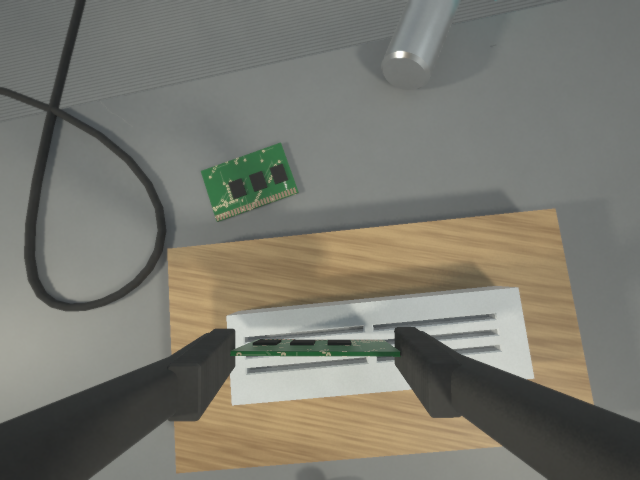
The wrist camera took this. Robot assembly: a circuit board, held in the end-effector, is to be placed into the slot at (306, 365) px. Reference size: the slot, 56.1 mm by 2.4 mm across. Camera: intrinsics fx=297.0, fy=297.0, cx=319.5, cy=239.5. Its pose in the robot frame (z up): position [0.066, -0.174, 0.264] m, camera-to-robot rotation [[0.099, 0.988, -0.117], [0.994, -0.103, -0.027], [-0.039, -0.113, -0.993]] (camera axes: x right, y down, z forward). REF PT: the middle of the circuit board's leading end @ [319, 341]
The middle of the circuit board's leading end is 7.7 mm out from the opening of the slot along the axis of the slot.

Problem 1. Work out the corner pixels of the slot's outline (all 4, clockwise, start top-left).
[246, 368], [366, 357], [367, 362], [246, 373]
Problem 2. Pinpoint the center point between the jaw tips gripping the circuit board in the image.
[315, 347]
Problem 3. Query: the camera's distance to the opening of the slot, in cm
14.9 cm
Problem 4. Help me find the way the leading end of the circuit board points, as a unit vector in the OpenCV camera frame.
[0.05, 0.22, 0.97]
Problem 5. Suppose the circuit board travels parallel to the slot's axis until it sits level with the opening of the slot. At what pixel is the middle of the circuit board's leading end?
[320, 337]
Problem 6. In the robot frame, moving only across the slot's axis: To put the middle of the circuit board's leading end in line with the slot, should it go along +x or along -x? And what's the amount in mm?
+x, 12 mm
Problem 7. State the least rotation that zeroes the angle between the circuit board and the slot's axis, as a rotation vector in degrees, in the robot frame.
[0, 6, 0]
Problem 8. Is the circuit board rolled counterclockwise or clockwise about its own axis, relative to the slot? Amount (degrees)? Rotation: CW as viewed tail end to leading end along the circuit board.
Clockwise, 5 deg
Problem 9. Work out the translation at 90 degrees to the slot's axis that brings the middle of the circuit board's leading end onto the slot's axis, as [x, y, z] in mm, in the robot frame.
[12.0, -7.6, 0.0]
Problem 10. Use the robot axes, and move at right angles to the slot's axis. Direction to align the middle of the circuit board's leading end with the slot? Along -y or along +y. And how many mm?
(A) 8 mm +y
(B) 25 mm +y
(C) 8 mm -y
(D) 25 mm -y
C
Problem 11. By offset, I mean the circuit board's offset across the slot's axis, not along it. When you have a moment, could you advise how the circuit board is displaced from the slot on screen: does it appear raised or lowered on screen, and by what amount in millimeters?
Raised, 13 mm
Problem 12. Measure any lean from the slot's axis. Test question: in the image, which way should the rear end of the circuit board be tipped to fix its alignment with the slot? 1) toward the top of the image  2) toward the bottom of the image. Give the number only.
2
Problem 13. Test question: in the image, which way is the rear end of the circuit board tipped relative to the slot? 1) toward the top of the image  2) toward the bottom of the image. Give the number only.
1
